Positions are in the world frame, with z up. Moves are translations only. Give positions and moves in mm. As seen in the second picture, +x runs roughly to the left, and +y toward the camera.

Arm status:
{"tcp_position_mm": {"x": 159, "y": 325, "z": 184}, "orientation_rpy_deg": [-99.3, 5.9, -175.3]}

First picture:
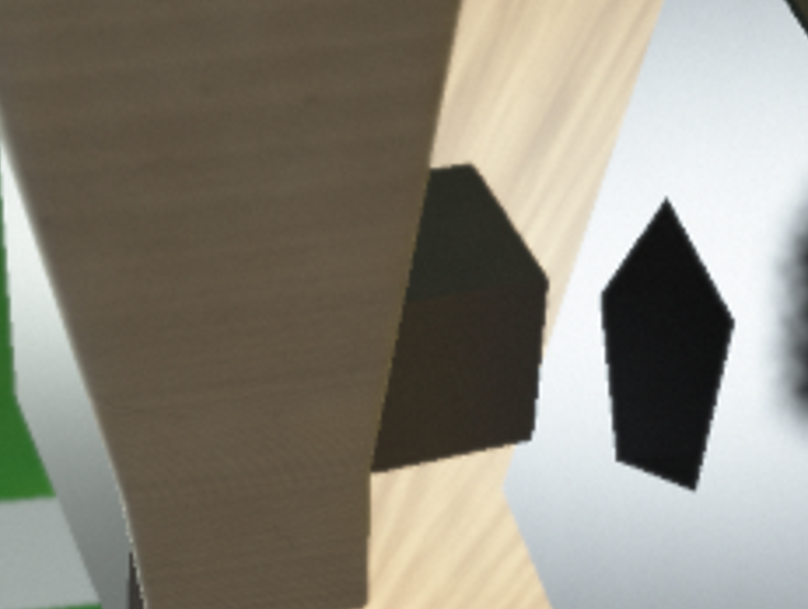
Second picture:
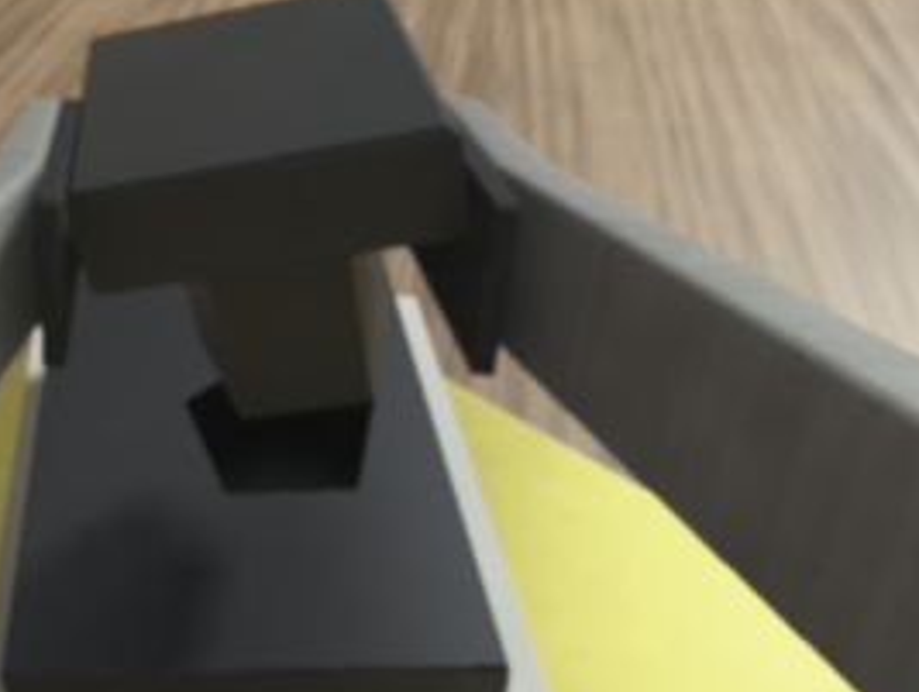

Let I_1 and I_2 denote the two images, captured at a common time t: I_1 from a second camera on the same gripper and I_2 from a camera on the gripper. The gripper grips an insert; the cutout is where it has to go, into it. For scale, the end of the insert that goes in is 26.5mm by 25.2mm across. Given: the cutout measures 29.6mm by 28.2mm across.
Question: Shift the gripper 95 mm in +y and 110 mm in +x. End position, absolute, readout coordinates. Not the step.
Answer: {"x": 269, "y": 420, "z": 184}
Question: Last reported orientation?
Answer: [-99.3, 5.9, -175.3]
